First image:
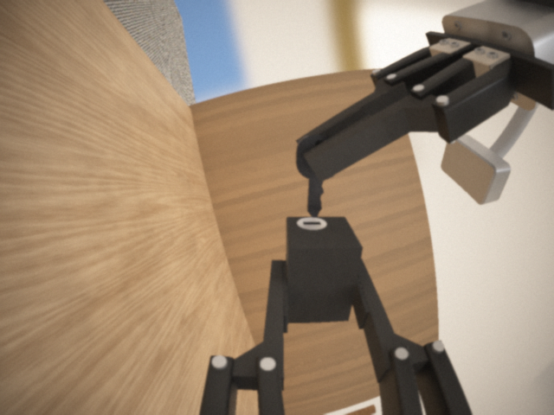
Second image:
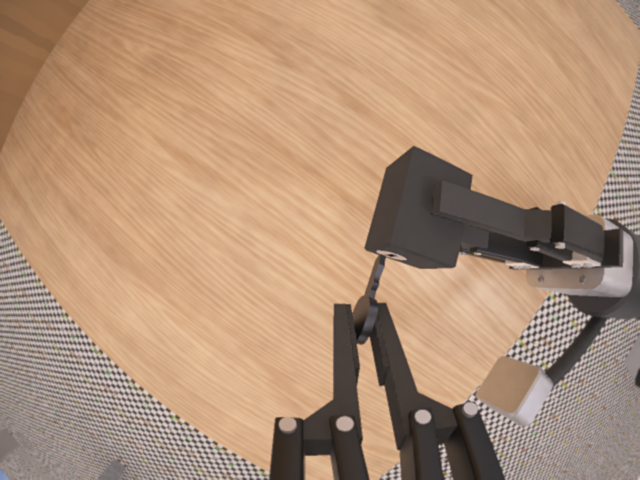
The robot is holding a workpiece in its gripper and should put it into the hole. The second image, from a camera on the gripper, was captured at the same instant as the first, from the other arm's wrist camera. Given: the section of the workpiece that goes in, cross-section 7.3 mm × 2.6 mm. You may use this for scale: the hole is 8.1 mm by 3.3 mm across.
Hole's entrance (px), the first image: (311, 223)
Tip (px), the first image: (314, 216)
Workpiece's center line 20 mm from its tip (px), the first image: (317, 174)
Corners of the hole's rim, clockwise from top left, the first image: (302, 221), (320, 221), (321, 224), (303, 224)
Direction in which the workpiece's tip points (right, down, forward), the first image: [-0.02, 0.94, 0.34]
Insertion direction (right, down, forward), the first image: [0.00, 0.93, 0.37]
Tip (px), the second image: (382, 254)
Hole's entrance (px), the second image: (391, 255)
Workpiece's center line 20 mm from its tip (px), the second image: (368, 301)
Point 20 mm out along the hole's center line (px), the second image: (378, 301)
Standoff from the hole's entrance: 1.3 mm
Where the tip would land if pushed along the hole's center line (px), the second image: (383, 251)
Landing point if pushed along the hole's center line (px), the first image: (314, 219)
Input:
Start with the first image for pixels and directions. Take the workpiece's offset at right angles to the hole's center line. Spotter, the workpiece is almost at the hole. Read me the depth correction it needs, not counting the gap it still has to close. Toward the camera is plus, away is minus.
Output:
+4.7 mm
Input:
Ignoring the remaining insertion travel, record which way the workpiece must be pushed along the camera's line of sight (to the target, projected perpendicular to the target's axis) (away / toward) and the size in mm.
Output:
Toward, 4.7 mm
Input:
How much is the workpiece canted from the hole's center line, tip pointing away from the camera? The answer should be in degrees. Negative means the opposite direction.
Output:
-2
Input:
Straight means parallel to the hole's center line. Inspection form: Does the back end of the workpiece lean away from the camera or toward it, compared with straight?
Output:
The back end leans 2° away from the camera.
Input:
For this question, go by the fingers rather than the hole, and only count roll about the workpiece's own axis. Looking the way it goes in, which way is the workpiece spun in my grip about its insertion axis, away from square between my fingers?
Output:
Clockwise
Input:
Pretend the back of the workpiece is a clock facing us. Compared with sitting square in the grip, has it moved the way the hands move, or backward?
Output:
It has moved the way the hands move, 9°.
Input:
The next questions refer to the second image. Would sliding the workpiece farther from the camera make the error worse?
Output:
No
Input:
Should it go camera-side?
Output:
No.
